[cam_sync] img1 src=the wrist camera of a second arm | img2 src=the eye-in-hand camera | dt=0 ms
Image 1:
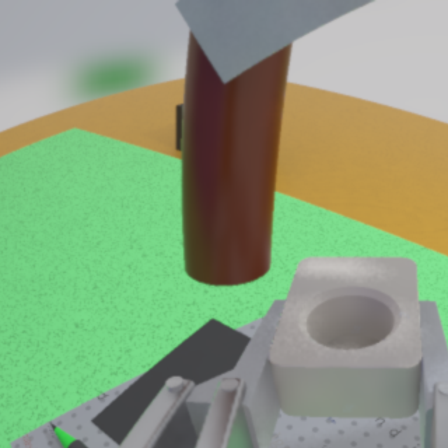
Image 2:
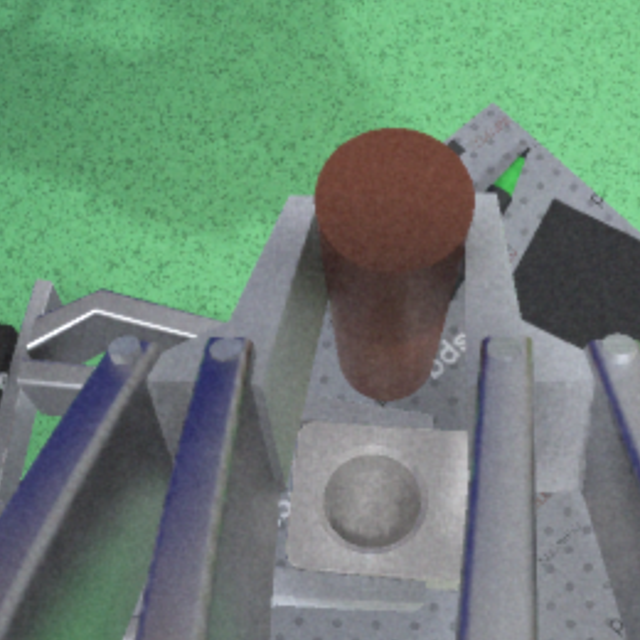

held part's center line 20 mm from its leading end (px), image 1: (228, 196)
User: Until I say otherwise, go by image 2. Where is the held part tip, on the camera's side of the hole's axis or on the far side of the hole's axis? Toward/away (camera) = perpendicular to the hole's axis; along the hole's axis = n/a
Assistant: far side
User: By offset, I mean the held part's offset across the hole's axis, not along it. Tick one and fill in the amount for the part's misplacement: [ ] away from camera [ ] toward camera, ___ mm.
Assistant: Away from camera, 33 mm
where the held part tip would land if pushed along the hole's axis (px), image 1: (237, 310)
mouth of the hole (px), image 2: (371, 498)
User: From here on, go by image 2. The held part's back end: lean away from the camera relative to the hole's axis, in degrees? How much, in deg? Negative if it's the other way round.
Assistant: -10
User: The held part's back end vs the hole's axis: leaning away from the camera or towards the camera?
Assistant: towards
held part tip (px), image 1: (227, 263)
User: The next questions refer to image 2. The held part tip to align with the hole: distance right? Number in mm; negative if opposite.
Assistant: -11
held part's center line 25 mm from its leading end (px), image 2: (387, 324)
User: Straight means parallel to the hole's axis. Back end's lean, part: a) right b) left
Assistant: a
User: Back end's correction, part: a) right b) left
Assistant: b
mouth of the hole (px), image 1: (349, 315)
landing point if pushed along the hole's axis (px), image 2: (389, 378)
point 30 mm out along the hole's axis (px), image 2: (361, 465)
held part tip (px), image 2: (386, 353)
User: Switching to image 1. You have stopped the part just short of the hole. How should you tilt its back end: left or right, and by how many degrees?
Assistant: Left, 10°
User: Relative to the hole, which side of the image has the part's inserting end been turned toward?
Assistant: Left
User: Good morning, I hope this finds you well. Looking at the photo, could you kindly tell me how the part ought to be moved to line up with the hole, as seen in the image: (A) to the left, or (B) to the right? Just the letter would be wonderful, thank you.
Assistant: B
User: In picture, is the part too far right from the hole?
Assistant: No
